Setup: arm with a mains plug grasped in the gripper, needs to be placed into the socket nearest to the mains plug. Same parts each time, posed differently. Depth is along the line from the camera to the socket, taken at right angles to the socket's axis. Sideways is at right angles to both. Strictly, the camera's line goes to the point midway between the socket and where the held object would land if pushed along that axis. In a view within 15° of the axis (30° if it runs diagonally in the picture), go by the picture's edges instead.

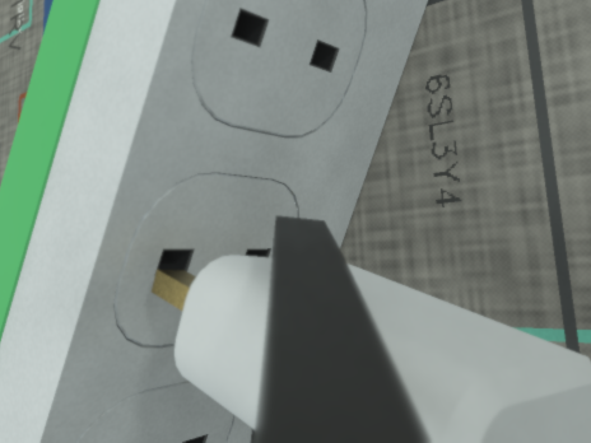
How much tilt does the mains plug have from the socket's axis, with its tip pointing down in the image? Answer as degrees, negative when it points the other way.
6
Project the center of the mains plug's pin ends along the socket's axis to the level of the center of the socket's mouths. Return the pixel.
[200, 272]

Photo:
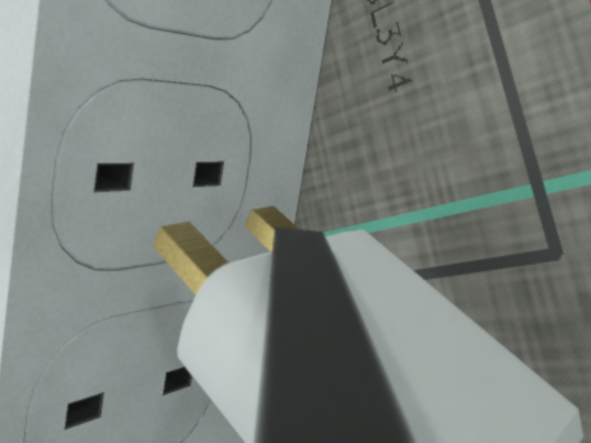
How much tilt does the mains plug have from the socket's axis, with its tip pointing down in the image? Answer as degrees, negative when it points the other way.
-18
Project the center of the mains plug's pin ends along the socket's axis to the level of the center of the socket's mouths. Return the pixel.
[173, 202]

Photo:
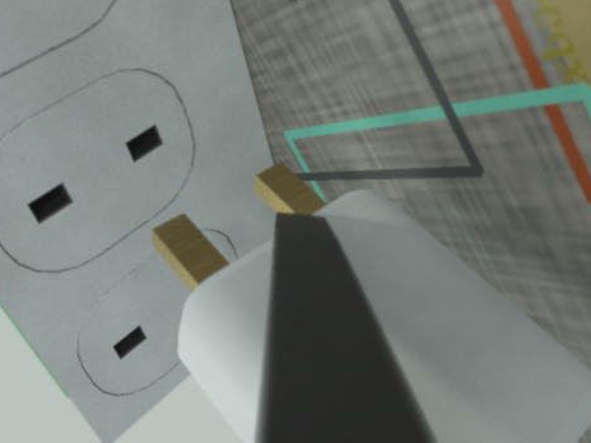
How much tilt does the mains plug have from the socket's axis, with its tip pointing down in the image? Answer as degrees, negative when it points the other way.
-10
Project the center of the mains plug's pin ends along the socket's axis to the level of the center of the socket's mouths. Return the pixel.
[141, 147]
